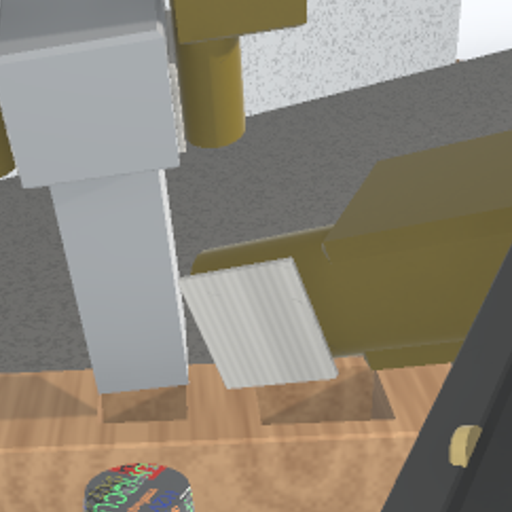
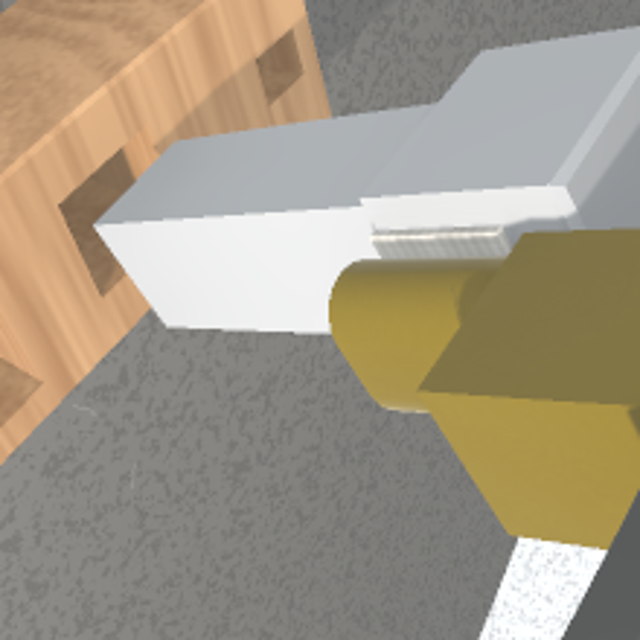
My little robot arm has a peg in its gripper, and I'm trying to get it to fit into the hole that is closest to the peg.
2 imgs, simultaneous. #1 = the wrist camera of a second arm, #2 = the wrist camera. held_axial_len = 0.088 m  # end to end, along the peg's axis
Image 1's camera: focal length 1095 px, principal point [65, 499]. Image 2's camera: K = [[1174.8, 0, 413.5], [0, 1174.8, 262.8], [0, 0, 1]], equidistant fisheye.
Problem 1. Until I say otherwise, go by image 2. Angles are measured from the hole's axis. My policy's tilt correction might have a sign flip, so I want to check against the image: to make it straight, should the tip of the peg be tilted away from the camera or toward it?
The tip should be tilted toward the camera.
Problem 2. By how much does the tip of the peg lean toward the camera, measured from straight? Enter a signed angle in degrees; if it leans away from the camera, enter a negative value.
-15.9°
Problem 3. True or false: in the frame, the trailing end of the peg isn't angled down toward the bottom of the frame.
True
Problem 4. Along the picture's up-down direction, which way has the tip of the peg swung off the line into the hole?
Downward
